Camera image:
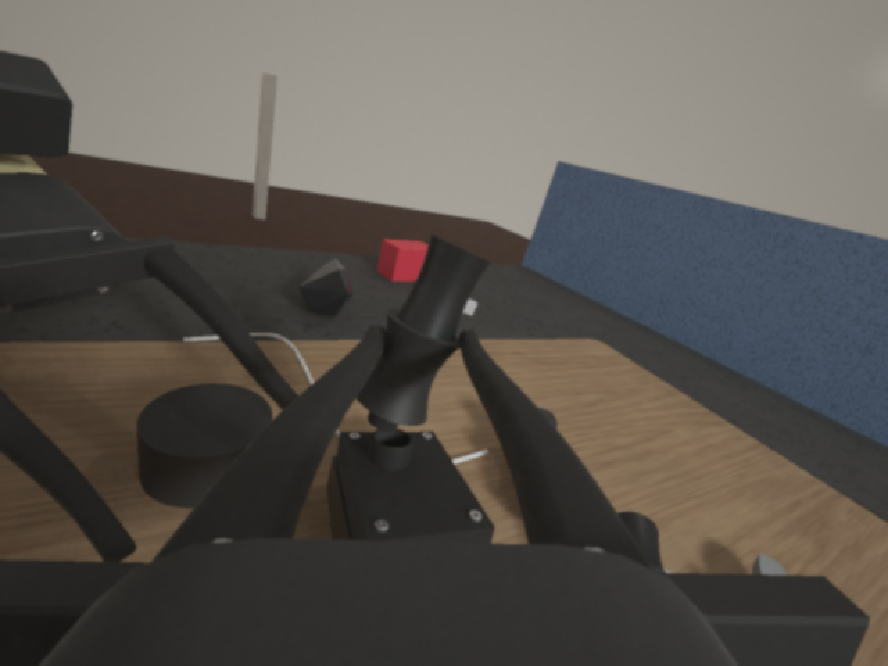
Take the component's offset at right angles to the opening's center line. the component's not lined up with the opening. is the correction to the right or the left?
to the right

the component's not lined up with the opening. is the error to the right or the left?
to the left

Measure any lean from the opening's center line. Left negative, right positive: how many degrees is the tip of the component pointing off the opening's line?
-13°
